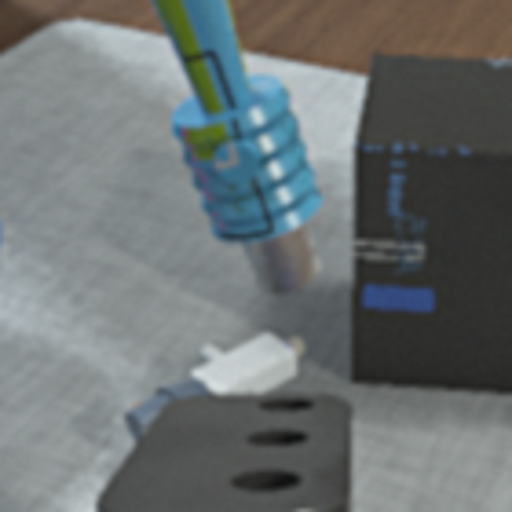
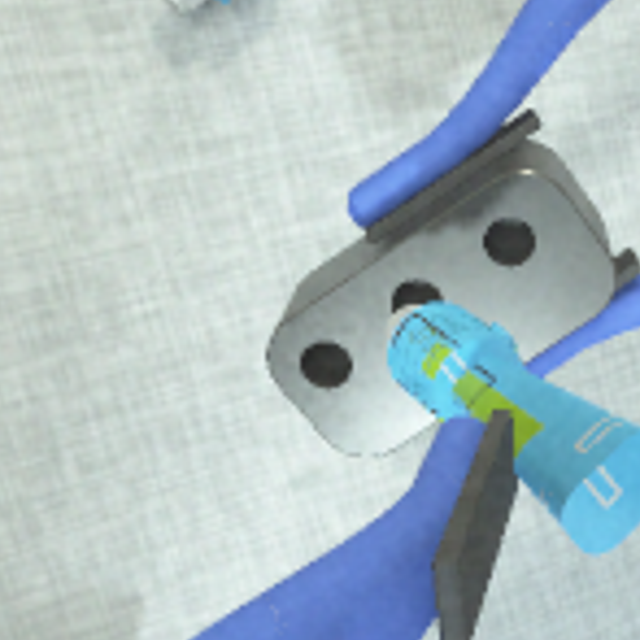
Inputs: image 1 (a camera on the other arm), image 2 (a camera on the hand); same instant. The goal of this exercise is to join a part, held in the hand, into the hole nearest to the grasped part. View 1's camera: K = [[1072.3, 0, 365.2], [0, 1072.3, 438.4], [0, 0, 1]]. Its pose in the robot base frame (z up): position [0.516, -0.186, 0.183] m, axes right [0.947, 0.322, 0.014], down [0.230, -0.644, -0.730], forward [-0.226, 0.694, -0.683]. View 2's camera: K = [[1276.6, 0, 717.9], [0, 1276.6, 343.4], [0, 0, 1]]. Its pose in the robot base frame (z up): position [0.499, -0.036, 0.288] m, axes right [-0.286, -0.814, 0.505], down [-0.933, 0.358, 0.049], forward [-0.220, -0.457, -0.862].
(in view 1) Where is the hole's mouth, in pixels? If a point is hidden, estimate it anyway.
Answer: [277, 438]

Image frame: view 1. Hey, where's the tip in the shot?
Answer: [289, 276]

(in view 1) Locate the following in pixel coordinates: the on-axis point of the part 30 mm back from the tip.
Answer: [204, 38]

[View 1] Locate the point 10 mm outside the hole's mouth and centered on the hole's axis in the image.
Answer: [275, 363]

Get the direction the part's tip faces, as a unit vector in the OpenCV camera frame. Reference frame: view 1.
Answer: [0.26, 0.76, 0.60]

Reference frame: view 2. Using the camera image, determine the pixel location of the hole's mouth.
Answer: [417, 304]

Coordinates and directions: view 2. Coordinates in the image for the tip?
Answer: [410, 330]

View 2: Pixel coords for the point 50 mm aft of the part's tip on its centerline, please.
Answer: [581, 462]

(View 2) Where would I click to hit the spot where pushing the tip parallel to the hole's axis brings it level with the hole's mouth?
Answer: [420, 285]

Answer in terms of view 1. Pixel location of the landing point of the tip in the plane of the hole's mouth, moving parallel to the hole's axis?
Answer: [294, 442]

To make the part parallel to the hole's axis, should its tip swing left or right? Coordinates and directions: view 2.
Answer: Right

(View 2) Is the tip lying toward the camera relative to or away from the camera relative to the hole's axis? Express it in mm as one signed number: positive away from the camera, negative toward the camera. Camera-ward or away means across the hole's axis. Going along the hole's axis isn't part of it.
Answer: -3

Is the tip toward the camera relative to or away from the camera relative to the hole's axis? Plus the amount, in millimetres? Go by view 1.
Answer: Toward, 3 mm

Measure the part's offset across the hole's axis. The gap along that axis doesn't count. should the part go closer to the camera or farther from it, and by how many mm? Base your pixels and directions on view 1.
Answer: farther from the camera, 3 mm
